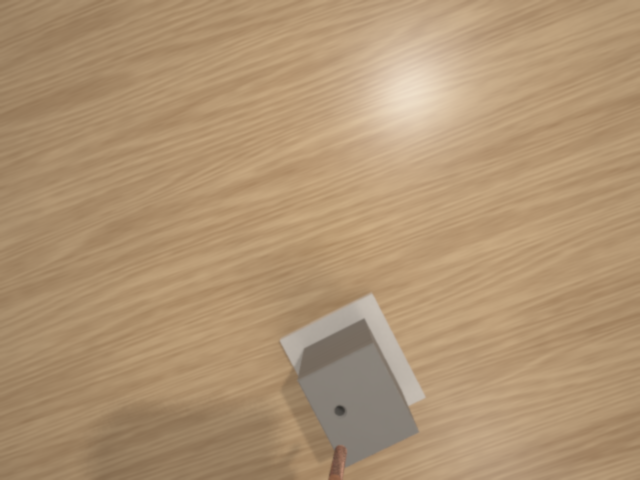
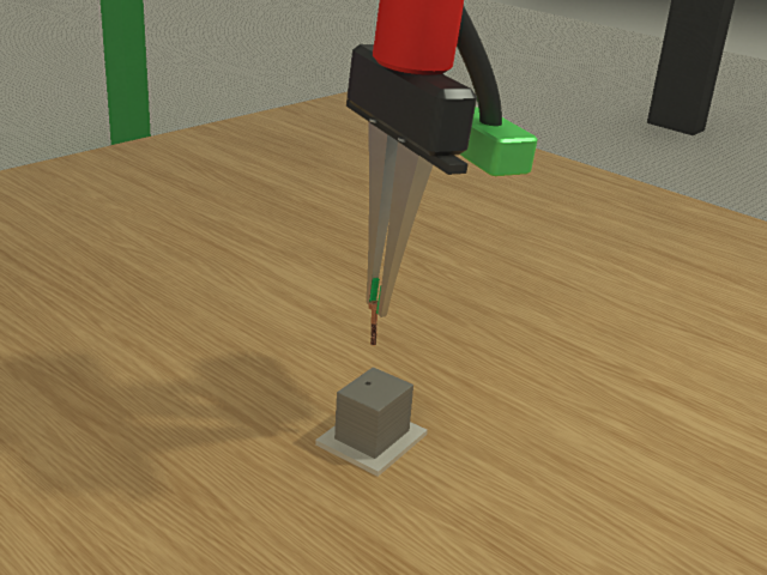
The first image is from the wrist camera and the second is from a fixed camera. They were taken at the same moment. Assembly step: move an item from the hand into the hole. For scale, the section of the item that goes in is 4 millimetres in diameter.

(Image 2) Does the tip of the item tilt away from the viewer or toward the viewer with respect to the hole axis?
Toward
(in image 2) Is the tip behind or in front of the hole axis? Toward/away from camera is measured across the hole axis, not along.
Behind
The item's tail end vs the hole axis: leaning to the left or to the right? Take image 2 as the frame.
Left
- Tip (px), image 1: [340, 450]
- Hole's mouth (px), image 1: [339, 411]
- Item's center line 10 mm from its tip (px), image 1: [337, 470]
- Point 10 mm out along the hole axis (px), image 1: [340, 425]
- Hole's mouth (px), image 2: [367, 382]
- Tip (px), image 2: [373, 344]
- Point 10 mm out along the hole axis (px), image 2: [368, 369]
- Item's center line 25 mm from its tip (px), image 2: [374, 307]
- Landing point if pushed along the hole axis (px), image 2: [370, 381]
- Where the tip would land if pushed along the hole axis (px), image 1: [338, 405]
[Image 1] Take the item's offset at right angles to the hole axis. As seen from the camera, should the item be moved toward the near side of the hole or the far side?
far
